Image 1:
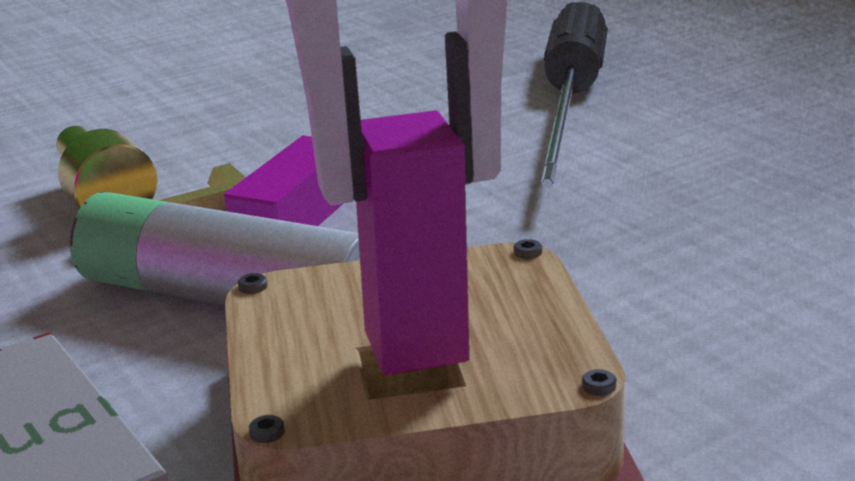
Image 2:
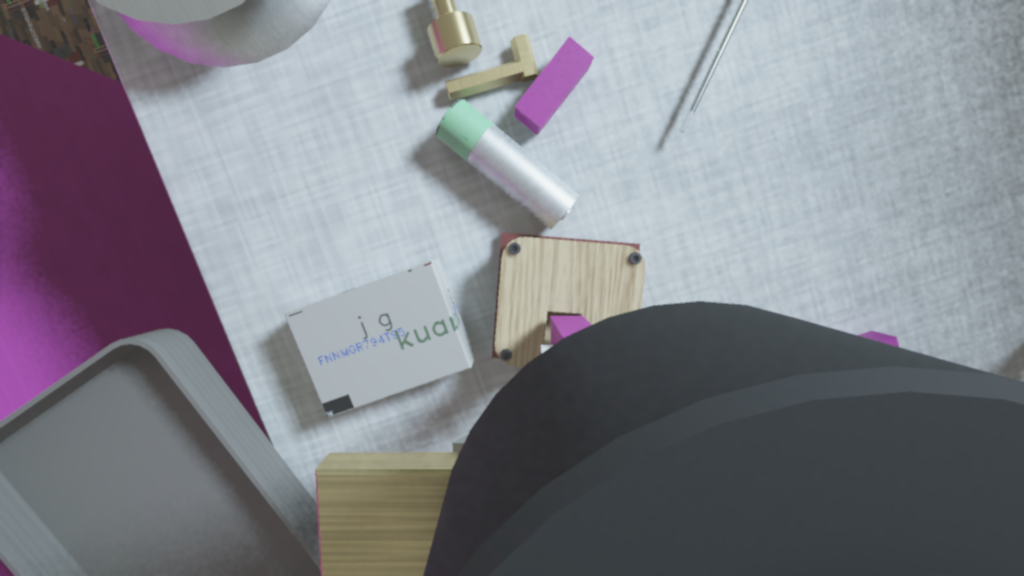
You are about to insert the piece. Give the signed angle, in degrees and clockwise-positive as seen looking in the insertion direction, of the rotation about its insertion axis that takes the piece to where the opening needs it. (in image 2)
+4.9°

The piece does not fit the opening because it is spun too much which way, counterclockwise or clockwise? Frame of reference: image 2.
counterclockwise

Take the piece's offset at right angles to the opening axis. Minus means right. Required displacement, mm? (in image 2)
1.4 mm

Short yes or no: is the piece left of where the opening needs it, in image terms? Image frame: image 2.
No
